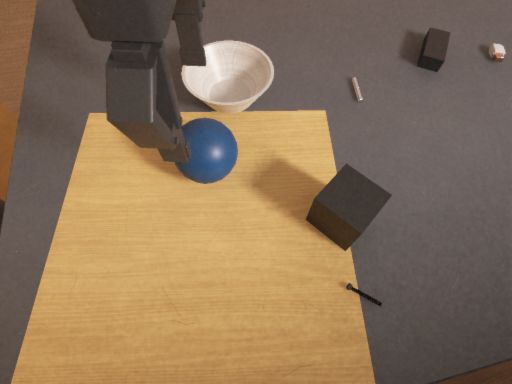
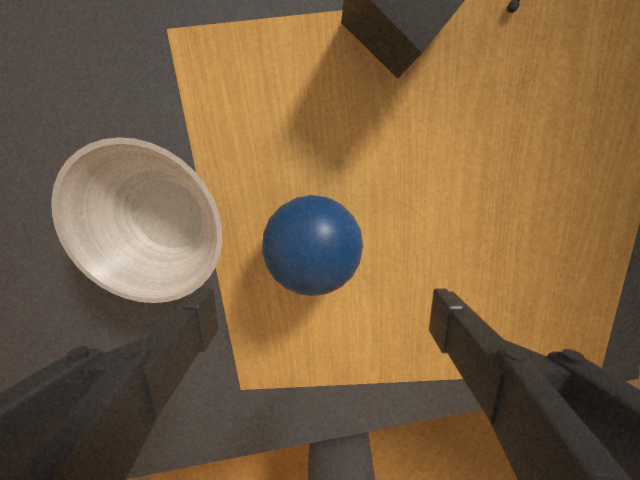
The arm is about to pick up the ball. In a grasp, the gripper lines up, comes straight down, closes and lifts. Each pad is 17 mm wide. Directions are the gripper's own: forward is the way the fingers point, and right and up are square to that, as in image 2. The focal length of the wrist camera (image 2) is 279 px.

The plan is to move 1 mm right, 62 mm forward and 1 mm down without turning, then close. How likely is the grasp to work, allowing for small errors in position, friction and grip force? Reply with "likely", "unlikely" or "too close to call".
too close to call
